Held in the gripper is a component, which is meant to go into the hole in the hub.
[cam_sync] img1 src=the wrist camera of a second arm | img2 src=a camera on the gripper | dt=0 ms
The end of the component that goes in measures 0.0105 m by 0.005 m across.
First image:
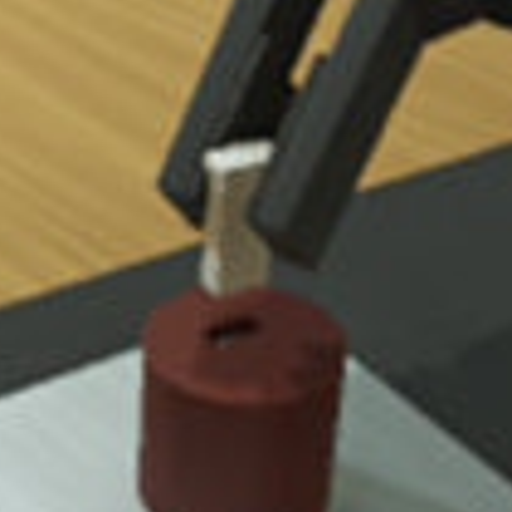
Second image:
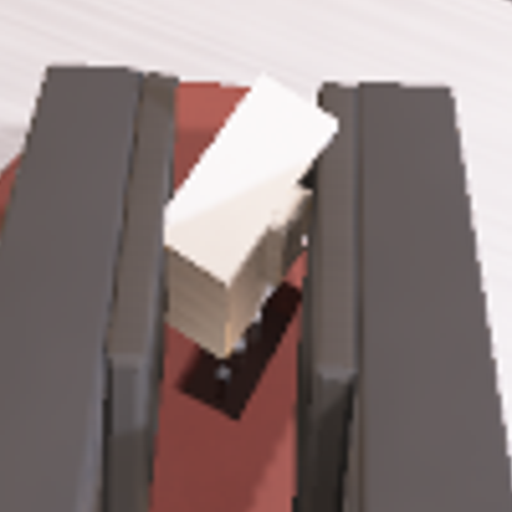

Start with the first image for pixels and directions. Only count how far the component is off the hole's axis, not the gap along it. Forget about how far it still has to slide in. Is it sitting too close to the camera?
Yes
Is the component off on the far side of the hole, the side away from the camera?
No
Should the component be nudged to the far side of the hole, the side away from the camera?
Yes
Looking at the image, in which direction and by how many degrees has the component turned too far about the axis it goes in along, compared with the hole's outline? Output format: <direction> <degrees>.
clockwise 6
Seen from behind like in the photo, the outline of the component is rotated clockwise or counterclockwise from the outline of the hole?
clockwise
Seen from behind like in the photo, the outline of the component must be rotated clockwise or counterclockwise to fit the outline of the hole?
counterclockwise
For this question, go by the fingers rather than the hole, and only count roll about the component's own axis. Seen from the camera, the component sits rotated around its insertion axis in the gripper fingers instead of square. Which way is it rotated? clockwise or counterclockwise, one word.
clockwise
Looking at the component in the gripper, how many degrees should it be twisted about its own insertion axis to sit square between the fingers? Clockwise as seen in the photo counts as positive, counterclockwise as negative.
-30°
